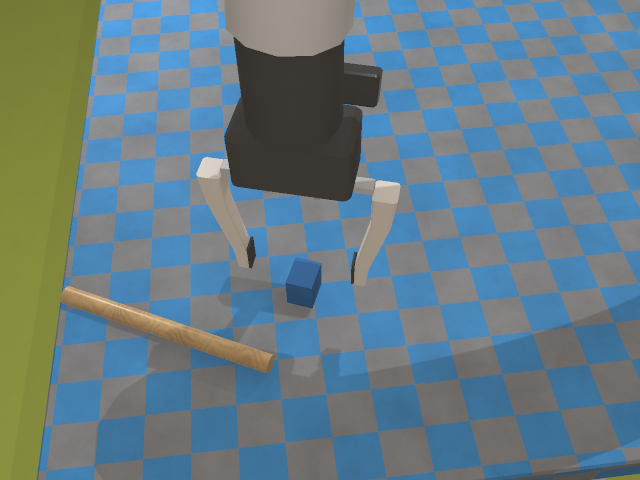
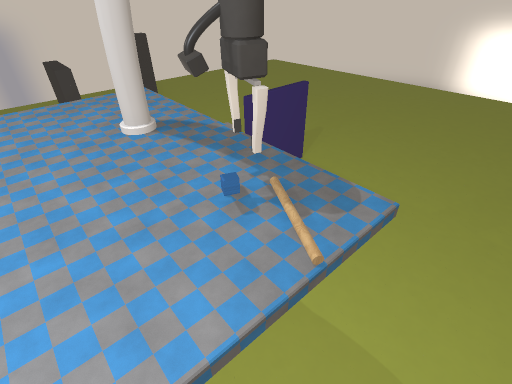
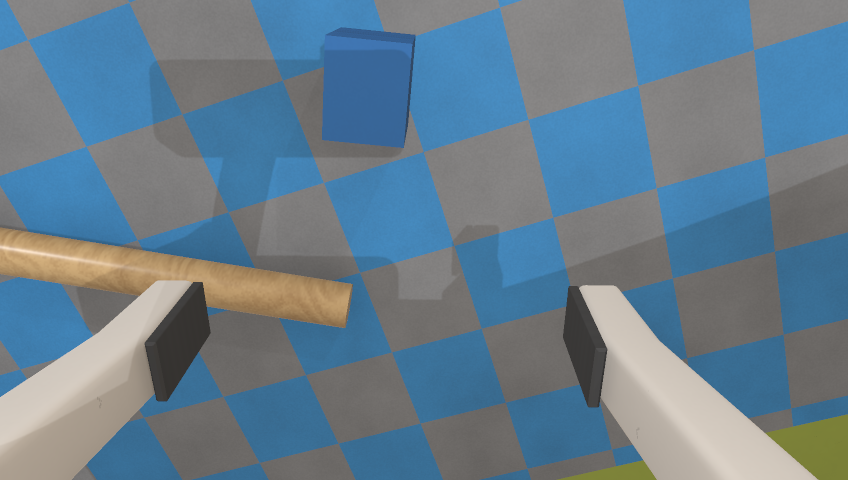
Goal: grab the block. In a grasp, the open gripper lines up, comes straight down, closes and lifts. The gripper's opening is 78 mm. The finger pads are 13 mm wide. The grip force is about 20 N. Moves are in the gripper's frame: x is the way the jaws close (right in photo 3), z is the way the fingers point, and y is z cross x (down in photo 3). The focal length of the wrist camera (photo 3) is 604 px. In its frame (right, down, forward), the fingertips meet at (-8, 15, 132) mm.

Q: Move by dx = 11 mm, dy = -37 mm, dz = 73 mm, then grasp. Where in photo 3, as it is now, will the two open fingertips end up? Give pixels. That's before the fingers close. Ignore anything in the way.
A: (309, 81) and (565, 83)

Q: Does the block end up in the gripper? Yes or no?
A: Yes

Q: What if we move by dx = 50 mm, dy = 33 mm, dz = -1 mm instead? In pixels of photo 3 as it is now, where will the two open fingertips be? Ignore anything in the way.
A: (433, 431) and (763, 436)

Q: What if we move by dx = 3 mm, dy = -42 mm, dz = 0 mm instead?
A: (194, 114) and (604, 117)

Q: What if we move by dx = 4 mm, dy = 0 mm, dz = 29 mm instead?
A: (259, 252) and (557, 256)
